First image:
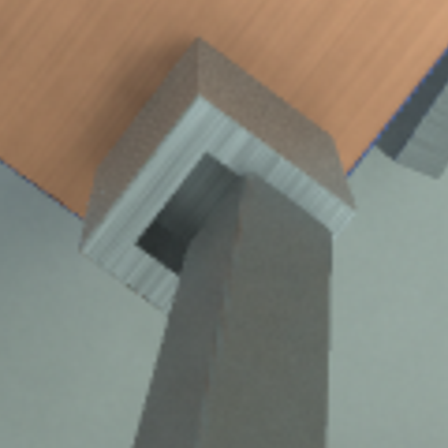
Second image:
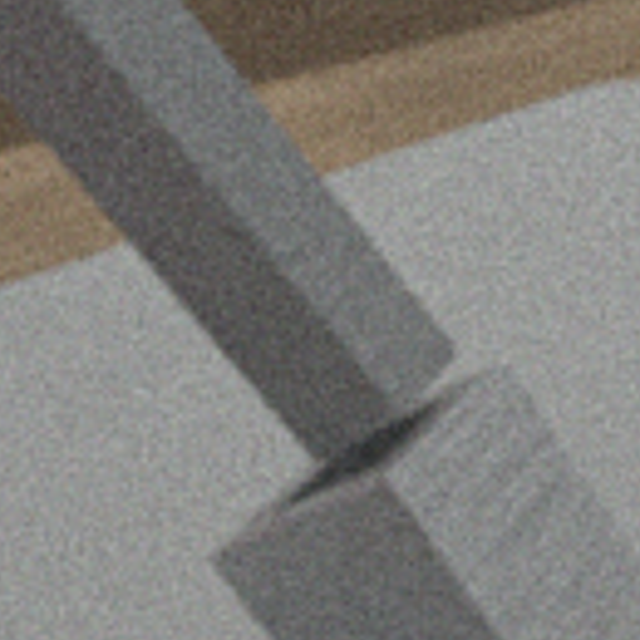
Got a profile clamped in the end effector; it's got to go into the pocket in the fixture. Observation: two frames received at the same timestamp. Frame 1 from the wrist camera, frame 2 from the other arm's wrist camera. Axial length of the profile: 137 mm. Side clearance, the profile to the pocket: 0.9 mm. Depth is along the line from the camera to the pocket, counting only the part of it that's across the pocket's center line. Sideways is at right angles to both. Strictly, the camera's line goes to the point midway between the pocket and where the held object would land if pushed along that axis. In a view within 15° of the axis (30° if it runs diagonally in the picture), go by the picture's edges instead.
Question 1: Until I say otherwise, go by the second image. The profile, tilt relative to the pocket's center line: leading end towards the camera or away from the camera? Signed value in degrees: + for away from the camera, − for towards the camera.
1
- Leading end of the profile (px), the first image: (259, 241)
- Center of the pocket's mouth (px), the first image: (217, 232)
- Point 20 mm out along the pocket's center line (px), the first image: (219, 272)
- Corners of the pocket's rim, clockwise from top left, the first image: (206, 151), (301, 221), (229, 312), (134, 244)
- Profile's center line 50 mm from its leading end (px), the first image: (240, 370)
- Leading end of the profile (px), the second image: (388, 407)
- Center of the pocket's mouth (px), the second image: (359, 455)
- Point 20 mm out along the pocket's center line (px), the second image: (253, 306)
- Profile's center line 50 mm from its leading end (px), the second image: (79, 31)
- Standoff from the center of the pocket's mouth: 2.9 mm
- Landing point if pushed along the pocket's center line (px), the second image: (403, 428)
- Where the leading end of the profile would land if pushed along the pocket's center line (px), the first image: (259, 236)
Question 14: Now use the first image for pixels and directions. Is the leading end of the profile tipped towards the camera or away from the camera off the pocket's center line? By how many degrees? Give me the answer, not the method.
Towards, 1 deg
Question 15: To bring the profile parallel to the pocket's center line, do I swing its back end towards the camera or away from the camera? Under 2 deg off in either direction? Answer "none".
none
